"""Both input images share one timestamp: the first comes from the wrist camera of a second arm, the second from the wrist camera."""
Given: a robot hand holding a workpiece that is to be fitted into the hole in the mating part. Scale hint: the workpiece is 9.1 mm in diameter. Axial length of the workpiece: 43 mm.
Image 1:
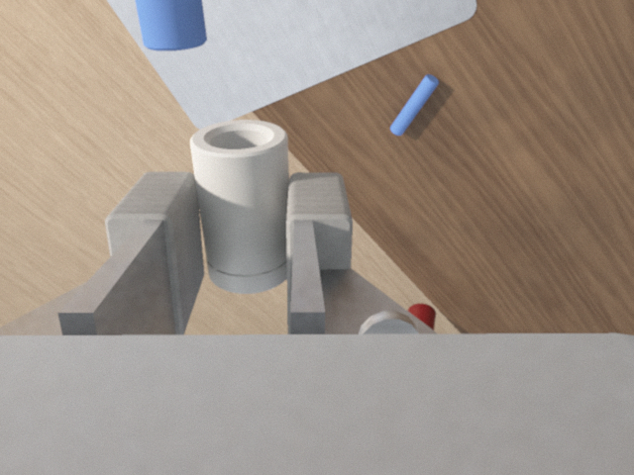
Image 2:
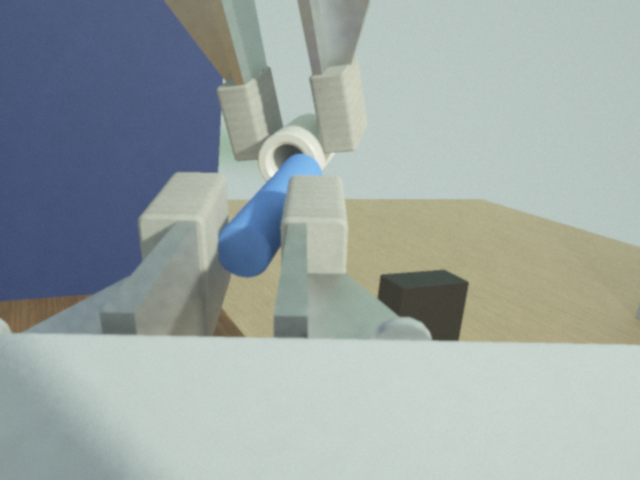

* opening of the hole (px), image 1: [239, 135]
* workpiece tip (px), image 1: [176, 44]
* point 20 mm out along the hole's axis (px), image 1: [227, 3]
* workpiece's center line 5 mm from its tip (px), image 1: [170, 8]
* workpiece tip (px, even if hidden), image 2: [302, 173]
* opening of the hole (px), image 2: [287, 163]
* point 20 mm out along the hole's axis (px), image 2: [262, 187]
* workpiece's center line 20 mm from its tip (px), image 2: [279, 203]
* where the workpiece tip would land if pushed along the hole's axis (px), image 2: [317, 157]
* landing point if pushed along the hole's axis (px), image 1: [189, 138]
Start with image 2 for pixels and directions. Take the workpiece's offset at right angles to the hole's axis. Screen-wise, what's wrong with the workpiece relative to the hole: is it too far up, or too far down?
It's too far up on the screen.
